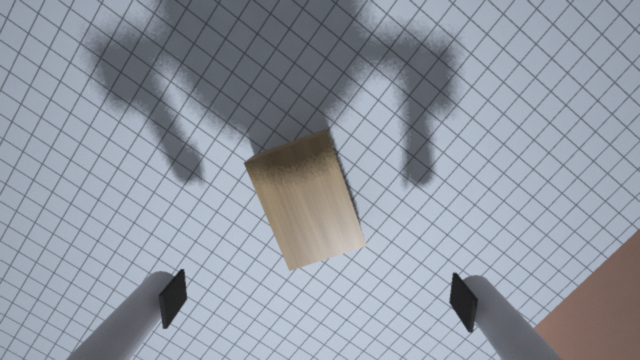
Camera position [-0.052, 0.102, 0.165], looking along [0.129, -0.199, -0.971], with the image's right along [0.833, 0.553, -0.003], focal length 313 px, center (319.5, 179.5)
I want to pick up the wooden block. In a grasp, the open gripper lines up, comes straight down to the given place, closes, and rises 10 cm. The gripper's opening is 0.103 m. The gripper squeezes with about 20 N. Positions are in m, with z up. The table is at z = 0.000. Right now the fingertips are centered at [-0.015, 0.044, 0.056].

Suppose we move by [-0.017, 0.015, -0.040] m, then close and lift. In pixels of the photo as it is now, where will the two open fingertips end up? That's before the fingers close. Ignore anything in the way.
[204, 199] and [411, 201]

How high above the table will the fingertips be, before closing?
0.016 m

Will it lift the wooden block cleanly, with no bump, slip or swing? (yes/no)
yes
